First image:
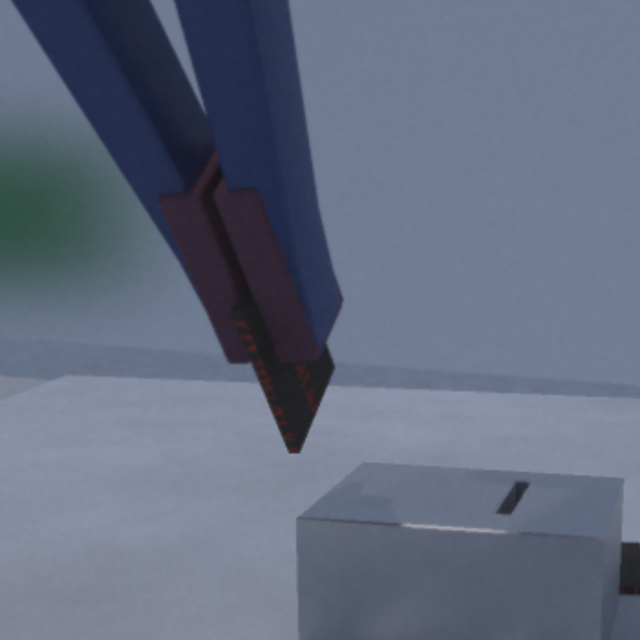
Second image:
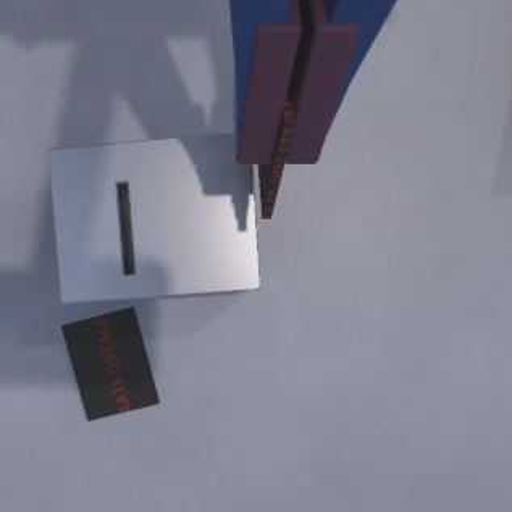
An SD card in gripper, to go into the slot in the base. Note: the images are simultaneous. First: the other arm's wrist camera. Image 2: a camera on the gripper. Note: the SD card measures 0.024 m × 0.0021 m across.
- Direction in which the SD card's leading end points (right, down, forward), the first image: [0.17, 0.71, 0.68]
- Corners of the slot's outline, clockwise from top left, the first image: x=516, y=479, x=530, y=480, x=509, y=514, x=494, y=513
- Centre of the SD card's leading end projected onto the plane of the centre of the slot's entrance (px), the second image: x=259, y=186

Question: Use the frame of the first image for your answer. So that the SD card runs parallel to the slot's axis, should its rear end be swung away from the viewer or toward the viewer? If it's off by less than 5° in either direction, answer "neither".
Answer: Away

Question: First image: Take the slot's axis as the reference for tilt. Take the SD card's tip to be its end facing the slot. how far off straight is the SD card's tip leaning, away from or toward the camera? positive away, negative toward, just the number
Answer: +28°

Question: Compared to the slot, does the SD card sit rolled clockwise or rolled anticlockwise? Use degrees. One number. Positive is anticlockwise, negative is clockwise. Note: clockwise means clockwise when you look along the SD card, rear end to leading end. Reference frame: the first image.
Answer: -3
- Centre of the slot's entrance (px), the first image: x=513, y=495
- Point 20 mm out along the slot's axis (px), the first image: x=515, y=392
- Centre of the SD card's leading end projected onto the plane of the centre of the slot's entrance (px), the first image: x=314, y=494
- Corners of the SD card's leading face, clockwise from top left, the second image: x=255, y=139, x=264, y=139, x=270, y=219, x=261, y=219
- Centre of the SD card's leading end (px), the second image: x=263, y=178
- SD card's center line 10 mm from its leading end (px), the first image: x=297, y=368

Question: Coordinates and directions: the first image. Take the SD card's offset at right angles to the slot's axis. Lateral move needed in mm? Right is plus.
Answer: 37.6 mm

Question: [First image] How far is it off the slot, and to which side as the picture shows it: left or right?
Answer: 37.6 mm to the left
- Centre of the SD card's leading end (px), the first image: x=313, y=409

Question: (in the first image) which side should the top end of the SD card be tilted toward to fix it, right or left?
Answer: right
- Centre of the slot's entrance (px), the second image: x=125, y=228

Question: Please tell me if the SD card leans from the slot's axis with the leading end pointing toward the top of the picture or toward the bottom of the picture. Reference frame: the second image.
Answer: Down

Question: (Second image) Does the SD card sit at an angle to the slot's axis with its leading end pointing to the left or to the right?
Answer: Left

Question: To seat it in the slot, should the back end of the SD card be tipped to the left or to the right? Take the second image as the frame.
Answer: left
